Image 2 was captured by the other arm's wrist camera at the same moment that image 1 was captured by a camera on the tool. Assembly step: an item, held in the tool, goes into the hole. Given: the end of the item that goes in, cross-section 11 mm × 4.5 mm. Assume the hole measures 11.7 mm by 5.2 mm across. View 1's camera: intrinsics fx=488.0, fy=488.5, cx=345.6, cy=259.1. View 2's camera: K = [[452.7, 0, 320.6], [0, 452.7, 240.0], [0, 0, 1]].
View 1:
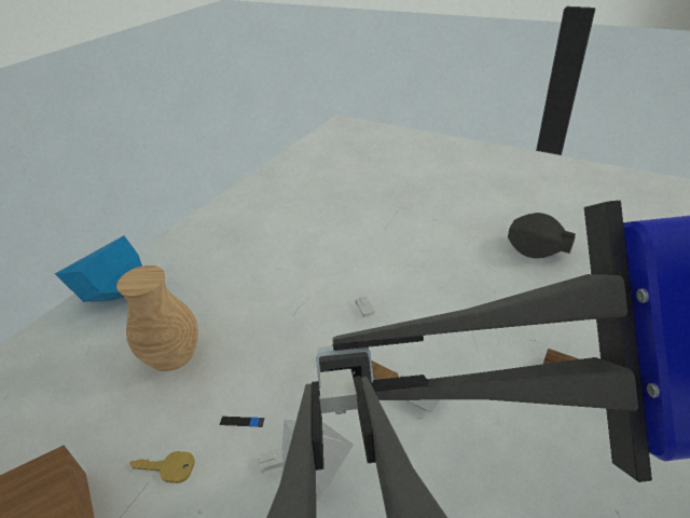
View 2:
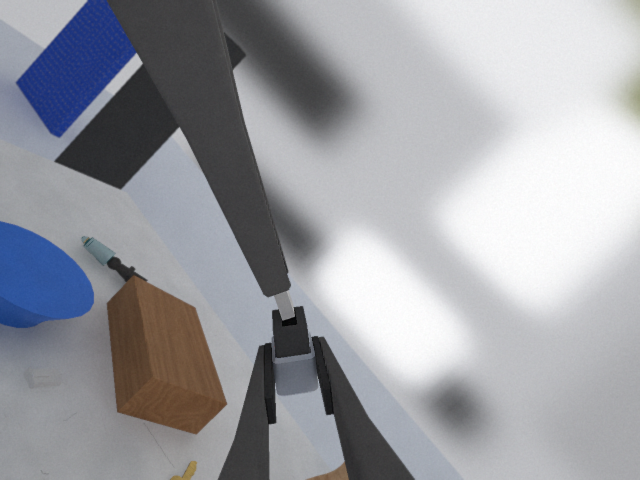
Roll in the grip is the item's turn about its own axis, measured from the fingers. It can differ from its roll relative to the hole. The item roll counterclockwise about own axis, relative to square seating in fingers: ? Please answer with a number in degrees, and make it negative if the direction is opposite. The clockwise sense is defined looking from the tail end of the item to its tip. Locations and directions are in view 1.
0
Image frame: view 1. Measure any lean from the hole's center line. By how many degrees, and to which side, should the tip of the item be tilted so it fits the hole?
2° to the right
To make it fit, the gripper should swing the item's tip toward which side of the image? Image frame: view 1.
Right
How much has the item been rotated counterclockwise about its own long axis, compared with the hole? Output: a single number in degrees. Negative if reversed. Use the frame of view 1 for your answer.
0
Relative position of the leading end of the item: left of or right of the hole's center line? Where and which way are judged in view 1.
Left
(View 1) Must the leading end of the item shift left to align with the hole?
No
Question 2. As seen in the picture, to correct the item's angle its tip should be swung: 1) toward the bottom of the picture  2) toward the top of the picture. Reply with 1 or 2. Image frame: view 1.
1
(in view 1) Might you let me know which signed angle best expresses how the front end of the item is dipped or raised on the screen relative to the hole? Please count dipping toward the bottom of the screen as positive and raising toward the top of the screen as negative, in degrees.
-11°
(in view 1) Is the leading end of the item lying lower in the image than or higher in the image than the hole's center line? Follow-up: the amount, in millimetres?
Lower, 0.4 mm
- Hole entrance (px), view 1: (345, 374)
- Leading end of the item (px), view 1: (335, 376)
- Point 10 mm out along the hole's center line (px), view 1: (347, 381)
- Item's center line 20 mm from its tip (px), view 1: (339, 401)
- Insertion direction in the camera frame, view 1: [-0.04, 0.02, 1.00]
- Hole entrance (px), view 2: (288, 318)
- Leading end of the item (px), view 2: (288, 312)
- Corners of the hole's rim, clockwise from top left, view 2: (280, 312), (295, 310), (297, 324), (282, 326)
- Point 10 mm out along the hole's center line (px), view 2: (285, 291)
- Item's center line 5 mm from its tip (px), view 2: (283, 300)
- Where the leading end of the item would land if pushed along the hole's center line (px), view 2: (288, 313)
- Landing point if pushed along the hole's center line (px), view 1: (335, 375)
